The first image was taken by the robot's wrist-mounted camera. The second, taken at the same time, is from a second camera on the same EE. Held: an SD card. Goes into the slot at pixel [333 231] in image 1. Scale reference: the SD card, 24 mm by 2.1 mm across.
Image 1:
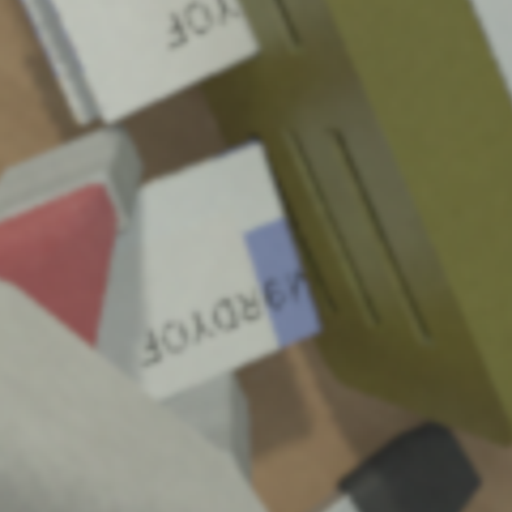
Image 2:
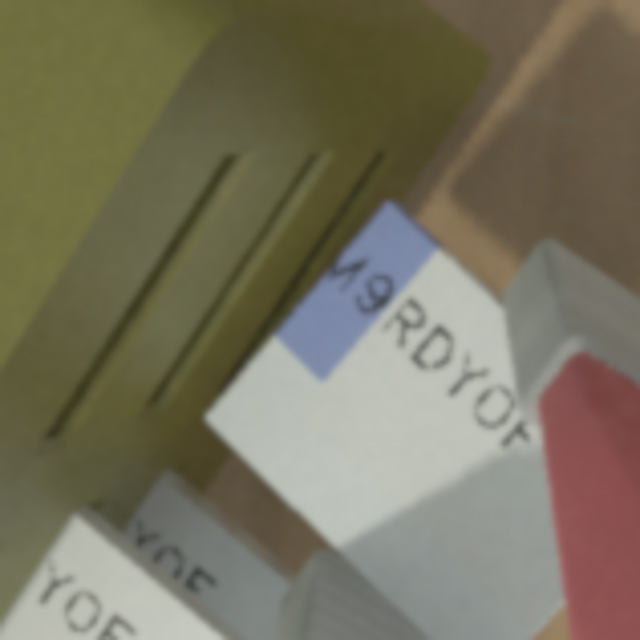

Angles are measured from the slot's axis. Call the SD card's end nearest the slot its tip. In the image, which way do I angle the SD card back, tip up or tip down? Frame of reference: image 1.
Tip up
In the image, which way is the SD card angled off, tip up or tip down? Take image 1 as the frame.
Tip down
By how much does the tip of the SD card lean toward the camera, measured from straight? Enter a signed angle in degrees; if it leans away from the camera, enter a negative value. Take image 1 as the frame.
-2°
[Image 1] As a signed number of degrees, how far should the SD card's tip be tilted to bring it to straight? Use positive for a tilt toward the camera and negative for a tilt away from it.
+2°
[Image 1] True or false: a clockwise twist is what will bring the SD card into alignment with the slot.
False
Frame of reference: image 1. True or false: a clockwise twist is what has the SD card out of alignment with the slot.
True
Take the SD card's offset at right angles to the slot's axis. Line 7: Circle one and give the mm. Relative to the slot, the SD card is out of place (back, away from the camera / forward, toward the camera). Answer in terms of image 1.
Back, away from the camera, 6.4 mm
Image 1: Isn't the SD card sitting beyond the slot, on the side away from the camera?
Yes
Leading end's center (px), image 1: (287, 236)
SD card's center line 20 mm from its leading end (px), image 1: (137, 298)
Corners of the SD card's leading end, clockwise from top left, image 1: (254, 142), (260, 143), (320, 329), (314, 326)
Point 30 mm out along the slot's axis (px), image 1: (107, 351)
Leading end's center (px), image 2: (298, 310)
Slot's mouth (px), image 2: (233, 288)
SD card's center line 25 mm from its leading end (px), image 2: (519, 521)
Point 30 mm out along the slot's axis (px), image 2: (535, 530)
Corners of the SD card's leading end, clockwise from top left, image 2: (386, 200), (395, 200), (214, 414), (203, 417)
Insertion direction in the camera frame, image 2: [-0.79, -0.60, 0.12]
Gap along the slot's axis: 3.3 mm
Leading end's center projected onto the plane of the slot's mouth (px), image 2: (268, 285)
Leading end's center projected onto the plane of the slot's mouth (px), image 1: (310, 224)
